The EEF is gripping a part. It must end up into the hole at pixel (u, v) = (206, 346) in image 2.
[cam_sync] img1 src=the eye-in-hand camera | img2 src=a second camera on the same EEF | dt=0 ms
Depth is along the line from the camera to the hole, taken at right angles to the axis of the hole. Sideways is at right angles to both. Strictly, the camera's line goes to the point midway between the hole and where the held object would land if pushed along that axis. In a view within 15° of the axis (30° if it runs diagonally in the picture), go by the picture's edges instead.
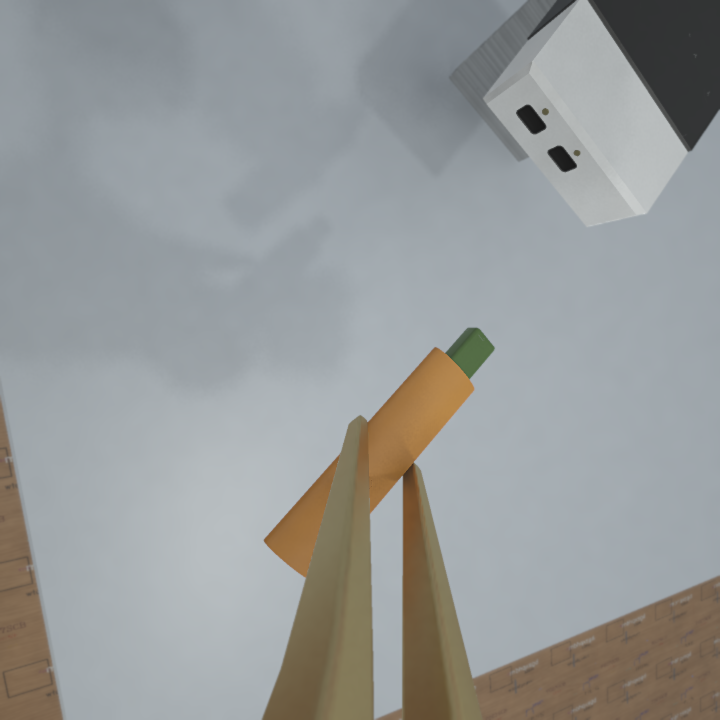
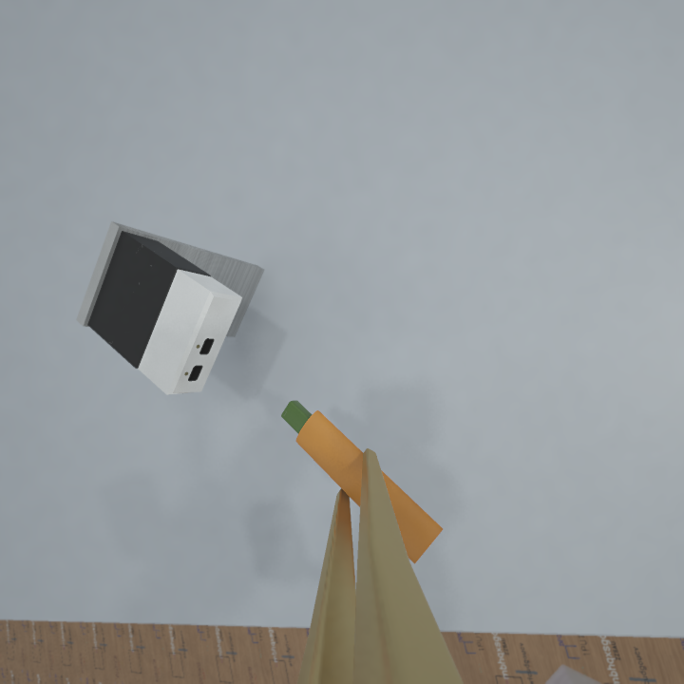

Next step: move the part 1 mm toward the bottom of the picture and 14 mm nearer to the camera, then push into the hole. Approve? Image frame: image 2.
No. That move goes the wrong way. Swing the part's tail end 6 degrees toward the top of the picture, pivoting on its tip. Shift the part 1 mm toward the bottom of the picture and 14 mm further from the camera. Then push it straight in.
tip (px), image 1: [481, 338]
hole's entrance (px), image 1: [562, 159]
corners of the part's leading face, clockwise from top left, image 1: [467, 327], [478, 327], [496, 349], [484, 348]
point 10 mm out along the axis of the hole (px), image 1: [544, 183]
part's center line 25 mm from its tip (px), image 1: [421, 407]
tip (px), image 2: [288, 408]
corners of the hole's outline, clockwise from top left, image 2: [205, 338], [214, 339], [208, 354], [199, 354]
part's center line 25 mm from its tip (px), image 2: [330, 449]
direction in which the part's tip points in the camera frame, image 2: [-0.70, -0.58, 0.42]
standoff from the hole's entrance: 65 mm
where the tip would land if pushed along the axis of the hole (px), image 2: [193, 334]
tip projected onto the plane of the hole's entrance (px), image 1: [606, 161]
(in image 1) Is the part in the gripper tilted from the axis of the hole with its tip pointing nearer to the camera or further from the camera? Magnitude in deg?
4 degrees further
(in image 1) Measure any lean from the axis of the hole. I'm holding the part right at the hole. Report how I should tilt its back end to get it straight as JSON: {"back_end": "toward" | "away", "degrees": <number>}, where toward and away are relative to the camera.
{"back_end": "away", "degrees": 4}
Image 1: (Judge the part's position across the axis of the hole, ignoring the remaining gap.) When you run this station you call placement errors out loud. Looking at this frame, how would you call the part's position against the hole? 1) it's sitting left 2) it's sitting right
2
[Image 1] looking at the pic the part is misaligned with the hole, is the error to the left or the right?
to the right
